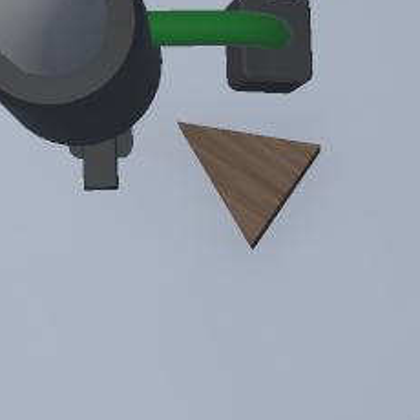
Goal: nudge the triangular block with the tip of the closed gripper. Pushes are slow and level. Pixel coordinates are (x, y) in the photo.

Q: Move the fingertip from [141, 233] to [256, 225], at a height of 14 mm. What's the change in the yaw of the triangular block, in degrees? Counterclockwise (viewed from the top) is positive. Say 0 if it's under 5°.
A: 25
